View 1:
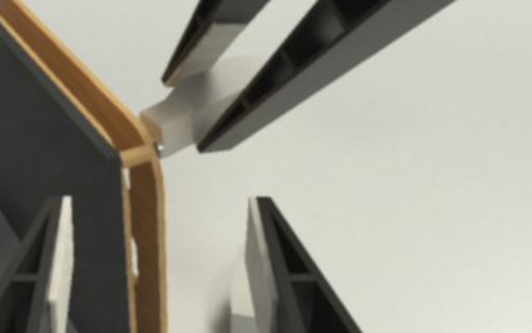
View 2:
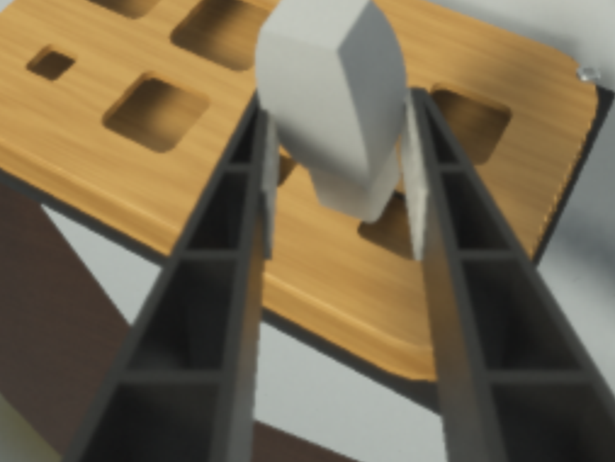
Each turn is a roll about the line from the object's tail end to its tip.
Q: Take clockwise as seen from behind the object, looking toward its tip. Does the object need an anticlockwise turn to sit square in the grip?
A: Yes
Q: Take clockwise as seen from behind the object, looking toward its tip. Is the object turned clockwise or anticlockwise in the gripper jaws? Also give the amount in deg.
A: Clockwise, 28°
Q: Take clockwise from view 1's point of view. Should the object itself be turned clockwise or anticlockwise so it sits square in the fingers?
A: Clockwise
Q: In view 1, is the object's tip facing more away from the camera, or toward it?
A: Toward
